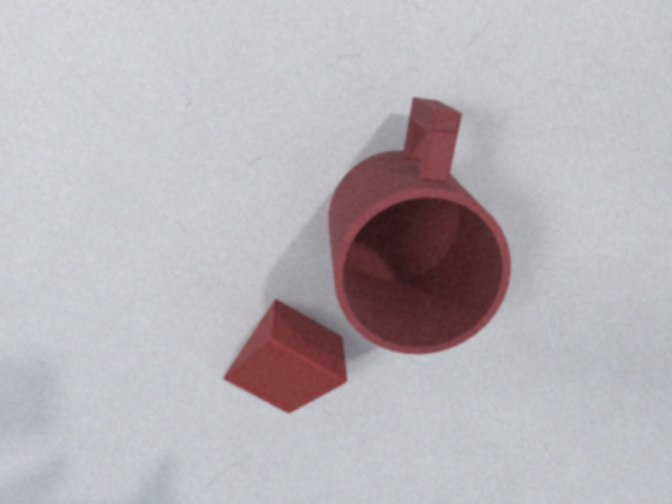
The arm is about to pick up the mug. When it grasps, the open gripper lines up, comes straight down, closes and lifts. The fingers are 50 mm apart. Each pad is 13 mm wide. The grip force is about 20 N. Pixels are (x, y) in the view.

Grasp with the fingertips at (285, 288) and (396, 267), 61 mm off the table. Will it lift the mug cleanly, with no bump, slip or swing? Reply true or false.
true
